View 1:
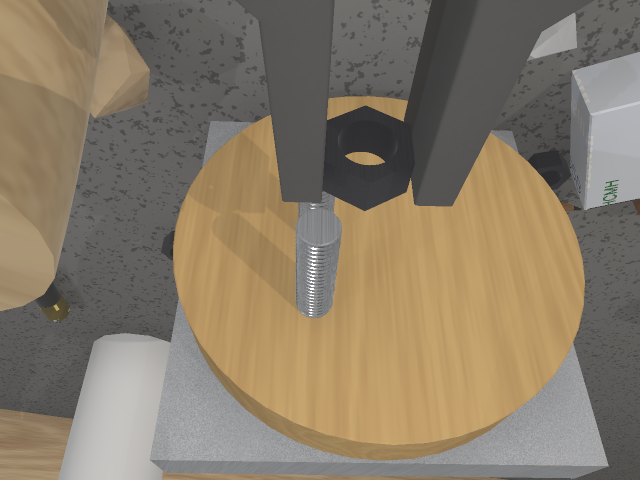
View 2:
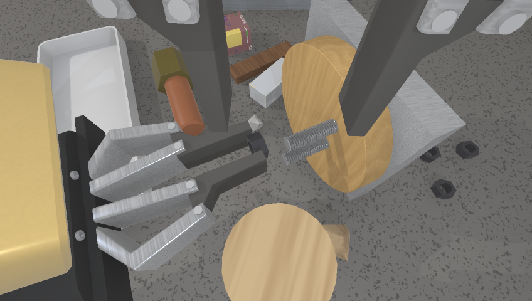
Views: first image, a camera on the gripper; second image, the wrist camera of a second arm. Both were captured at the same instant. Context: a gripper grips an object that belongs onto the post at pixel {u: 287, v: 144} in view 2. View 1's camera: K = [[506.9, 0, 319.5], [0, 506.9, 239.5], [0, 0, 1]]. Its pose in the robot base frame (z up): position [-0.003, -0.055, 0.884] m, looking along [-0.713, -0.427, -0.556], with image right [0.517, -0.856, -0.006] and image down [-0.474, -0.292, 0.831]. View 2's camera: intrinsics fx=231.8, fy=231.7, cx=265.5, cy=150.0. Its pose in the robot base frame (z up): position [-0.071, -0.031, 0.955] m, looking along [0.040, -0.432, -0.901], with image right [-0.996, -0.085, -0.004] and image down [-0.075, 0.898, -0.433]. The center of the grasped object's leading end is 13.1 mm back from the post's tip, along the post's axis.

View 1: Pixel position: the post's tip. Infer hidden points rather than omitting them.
[318, 226]
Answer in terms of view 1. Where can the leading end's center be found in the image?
[362, 172]
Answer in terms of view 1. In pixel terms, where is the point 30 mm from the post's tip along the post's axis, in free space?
[325, 117]
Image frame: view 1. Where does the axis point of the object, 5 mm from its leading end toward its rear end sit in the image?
[365, 155]
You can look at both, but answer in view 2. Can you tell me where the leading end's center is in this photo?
[263, 144]
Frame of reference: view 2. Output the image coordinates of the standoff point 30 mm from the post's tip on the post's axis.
[243, 162]
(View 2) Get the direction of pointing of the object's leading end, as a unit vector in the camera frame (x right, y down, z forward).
[0.91, -0.36, 0.20]
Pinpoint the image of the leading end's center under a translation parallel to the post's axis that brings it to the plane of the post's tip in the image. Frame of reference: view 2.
[281, 137]
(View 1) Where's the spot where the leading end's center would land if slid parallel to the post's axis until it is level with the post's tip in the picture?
[356, 213]
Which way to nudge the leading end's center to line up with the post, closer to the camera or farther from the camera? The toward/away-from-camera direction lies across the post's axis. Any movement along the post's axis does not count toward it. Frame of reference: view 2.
closer
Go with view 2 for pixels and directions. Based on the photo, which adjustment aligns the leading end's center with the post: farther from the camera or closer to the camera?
closer
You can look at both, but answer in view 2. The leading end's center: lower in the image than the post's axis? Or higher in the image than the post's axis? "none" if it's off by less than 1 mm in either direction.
higher
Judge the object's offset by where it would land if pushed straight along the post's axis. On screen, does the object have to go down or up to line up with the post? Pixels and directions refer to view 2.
Down
